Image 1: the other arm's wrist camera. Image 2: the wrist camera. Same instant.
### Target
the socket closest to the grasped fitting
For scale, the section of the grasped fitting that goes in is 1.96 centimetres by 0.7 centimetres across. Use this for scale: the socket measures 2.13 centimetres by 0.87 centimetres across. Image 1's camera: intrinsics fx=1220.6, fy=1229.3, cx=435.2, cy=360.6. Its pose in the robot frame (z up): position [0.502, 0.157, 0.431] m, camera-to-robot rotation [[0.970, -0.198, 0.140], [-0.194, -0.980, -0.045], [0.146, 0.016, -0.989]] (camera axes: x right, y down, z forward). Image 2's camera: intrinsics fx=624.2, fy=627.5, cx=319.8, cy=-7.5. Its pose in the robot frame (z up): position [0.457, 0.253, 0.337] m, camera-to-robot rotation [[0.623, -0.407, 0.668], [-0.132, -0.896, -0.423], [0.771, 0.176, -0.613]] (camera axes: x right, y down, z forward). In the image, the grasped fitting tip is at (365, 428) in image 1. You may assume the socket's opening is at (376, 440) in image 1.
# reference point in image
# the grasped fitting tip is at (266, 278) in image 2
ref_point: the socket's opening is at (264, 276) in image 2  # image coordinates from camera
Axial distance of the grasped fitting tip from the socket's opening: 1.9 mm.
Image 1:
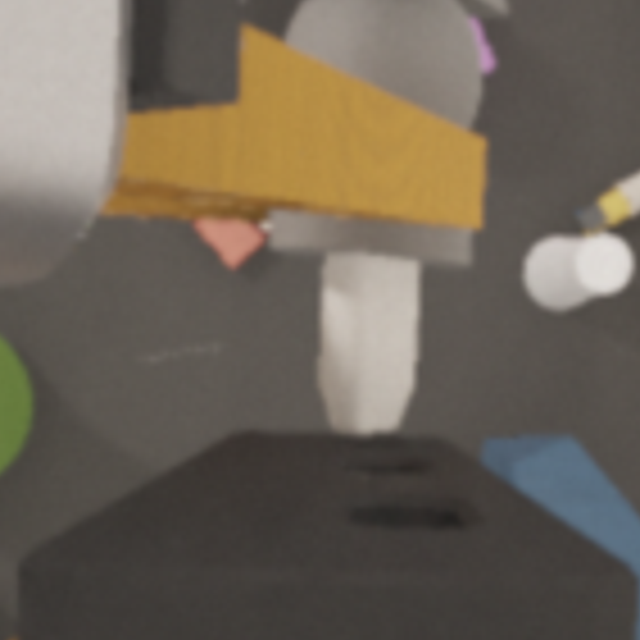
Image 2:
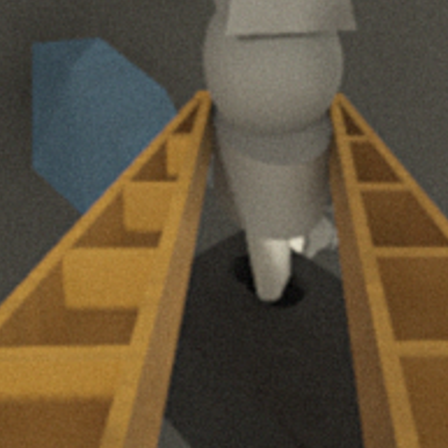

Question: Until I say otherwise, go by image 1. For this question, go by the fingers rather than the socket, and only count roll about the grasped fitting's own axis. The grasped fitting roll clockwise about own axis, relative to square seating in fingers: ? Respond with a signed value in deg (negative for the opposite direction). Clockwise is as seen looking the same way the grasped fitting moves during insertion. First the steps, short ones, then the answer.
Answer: Across its tip, its midline runs from (351, 427) to (379, 429)
Square in the fingers, that would run from (353, 426) to (377, 430)
So it's rolled about 11° counterclockwise
=> -11
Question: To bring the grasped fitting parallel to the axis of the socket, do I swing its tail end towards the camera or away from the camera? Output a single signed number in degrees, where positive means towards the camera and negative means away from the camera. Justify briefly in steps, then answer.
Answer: If it were straight, the grasped fitting would be seen about 87° from end-on
It's seen about 85° from end-on
Its tail end leans 87 - 85 = 2° towards the camera, so its tip points away from the camera
=> -2
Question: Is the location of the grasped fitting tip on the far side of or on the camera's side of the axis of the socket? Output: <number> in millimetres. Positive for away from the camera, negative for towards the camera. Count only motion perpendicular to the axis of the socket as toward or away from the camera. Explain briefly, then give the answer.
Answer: Image 1: tip at (365, 428), socket at (376, 440)
Image 2: tip at (266, 278), socket at (264, 276)
Let g be the gap along the axis, d the offset away from image 1's camera, and s the offset to the right in image 1
s ≈ -1.6 mm
In image 1 it looks 1.7 mm out along the axis: 1.0 g + 0.06 d = 1.7
In image 2 it looks 0.3 mm across the axis (right is positive): -0.63 d + 0.78 s = 0.3
Solving: g = 1.8 mm, d = -2.5 mm
=> -2.5
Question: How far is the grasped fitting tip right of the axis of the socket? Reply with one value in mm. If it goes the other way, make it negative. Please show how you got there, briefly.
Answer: Tip at (365, 428), socket at (376, 440)
Gap along the axis ≈ 1.9 mm
Pushed straight in, it lands at (365, 441)
Its miss has a component of 11.3 px left
Scale that way ≈ 6.87 px/mm
Offset = 11.3 / 6.87 = 1.6 mm
=> -1.6
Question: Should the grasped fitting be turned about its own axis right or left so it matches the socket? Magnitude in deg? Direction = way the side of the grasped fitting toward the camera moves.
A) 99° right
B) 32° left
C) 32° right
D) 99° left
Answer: C
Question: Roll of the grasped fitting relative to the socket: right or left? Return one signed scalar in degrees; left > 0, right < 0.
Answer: 32
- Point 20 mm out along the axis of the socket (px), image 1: (381, 303)
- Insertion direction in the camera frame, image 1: [-0.04, 1.00, -0.01]
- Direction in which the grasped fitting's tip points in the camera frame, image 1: [-0.05, 1.00, 0.04]
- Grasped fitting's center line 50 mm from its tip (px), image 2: (271, 62)
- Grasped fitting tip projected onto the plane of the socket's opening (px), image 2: (266, 285)
